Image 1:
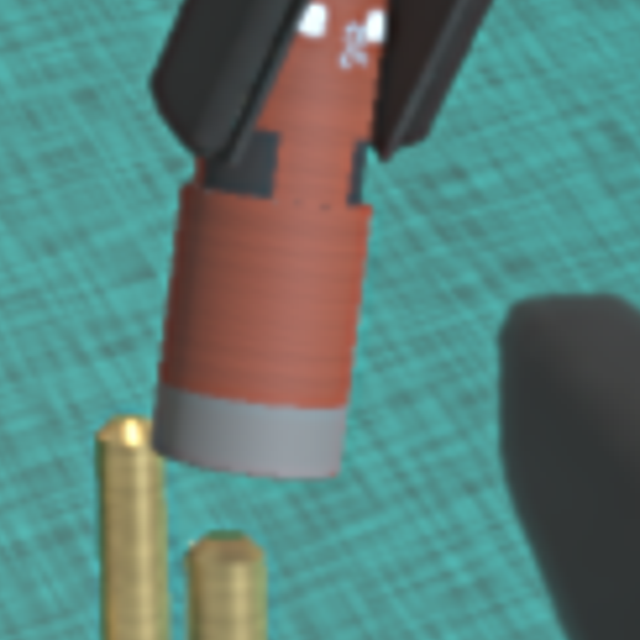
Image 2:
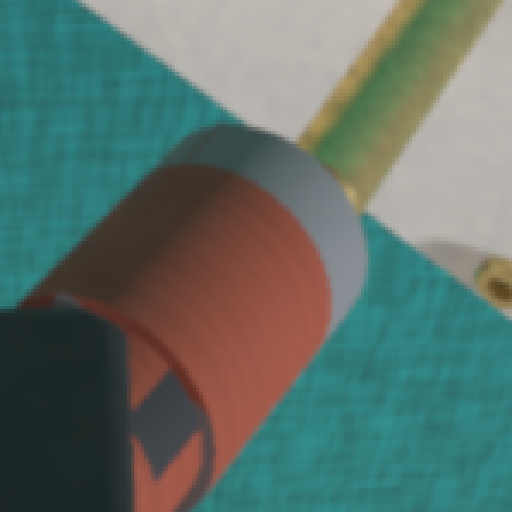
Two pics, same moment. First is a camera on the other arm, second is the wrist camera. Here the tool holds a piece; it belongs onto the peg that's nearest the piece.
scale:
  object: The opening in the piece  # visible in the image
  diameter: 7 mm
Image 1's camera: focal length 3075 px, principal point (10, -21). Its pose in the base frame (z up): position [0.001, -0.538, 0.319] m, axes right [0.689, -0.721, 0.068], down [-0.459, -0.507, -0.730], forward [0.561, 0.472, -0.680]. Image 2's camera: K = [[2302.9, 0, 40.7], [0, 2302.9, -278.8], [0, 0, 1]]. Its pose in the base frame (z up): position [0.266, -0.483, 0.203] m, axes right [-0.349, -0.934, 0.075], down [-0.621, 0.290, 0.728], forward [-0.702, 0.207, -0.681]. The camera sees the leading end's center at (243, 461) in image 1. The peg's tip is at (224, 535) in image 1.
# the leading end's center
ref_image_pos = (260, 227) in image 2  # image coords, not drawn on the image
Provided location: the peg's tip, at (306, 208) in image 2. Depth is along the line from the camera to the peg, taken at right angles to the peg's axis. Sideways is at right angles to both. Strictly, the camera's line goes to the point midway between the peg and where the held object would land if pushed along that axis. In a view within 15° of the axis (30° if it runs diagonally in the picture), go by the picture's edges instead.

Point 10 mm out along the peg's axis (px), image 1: (221, 411)
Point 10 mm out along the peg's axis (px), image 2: (239, 305)
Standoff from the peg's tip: 5.4 mm
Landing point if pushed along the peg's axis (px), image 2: (297, 176)
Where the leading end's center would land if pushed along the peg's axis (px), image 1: (245, 526)
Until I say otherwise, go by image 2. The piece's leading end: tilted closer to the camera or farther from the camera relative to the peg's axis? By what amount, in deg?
Farther, 10°
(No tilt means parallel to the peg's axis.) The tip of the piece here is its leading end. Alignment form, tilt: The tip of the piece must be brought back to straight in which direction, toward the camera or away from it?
The tip must be brought back 10° toward the camera.
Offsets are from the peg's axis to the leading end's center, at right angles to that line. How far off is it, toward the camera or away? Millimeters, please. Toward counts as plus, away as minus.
+2.1 mm
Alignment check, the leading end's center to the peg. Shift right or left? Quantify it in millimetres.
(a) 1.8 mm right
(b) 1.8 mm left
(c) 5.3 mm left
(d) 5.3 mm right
a
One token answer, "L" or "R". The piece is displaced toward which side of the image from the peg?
L
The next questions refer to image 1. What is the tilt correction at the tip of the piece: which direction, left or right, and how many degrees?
Right, 8°
